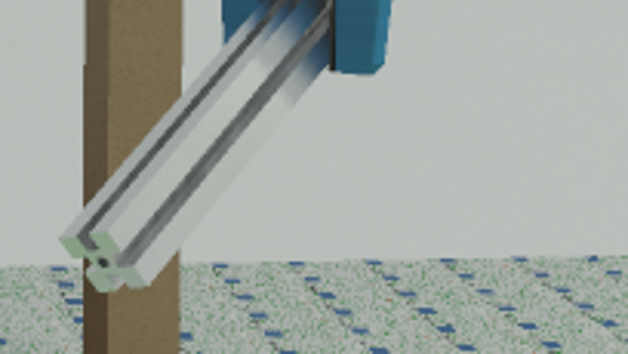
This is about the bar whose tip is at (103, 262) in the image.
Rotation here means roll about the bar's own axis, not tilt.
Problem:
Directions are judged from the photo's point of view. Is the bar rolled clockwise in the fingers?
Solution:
no

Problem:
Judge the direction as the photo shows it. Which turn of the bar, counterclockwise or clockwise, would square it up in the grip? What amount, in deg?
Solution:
clockwise, 17 degrees

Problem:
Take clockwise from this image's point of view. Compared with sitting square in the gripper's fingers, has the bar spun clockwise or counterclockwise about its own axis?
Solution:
counterclockwise
